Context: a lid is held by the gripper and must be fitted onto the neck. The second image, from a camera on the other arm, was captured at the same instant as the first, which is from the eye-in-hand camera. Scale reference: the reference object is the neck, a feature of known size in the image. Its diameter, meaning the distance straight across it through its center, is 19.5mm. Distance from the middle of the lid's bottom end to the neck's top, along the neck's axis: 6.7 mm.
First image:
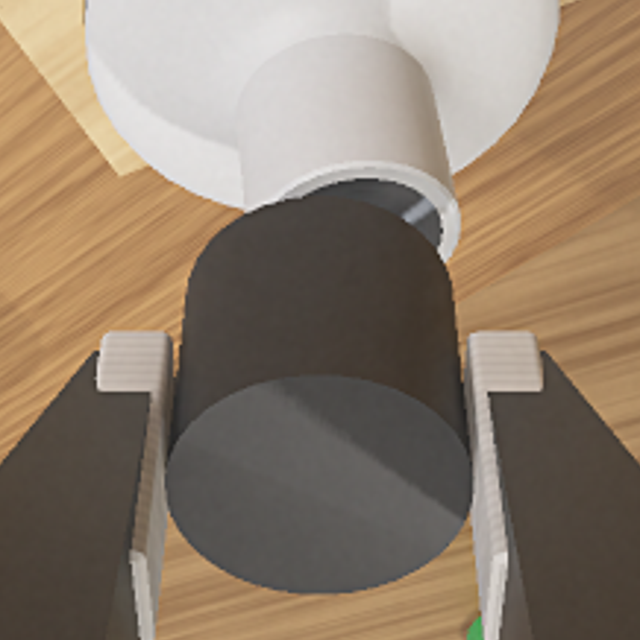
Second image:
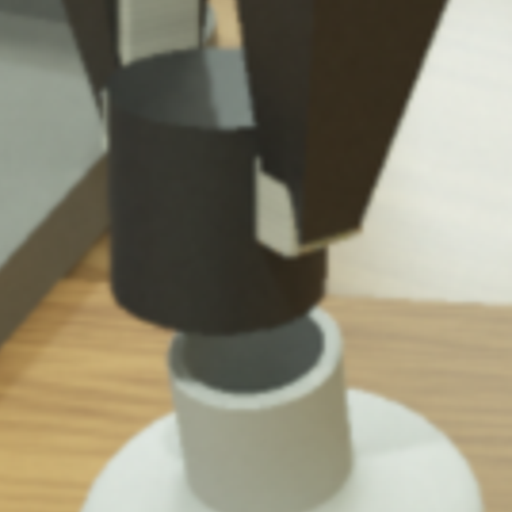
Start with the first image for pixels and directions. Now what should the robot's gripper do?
Swing the lid's rear end 5° to the right and 13° further from the camera, pivoting on its leading end. Move the lid 4 mm to the right. Then slide it straight on.
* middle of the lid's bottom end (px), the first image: [319, 306]
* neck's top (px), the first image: [355, 240]
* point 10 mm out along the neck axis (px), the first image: [369, 324]
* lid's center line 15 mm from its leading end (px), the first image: [319, 418]
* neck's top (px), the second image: [253, 347]
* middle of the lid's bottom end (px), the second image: [218, 287]
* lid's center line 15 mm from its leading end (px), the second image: [218, 161]
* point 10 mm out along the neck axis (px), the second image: [243, 276]
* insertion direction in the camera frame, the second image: [0.10, 0.80, 0.59]
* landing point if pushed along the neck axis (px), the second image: [225, 334]
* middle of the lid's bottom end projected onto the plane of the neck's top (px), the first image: [311, 250]

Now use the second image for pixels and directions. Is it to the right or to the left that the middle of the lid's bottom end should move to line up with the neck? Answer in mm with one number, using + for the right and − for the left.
3

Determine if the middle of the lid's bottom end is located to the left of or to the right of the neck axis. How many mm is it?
3 mm left
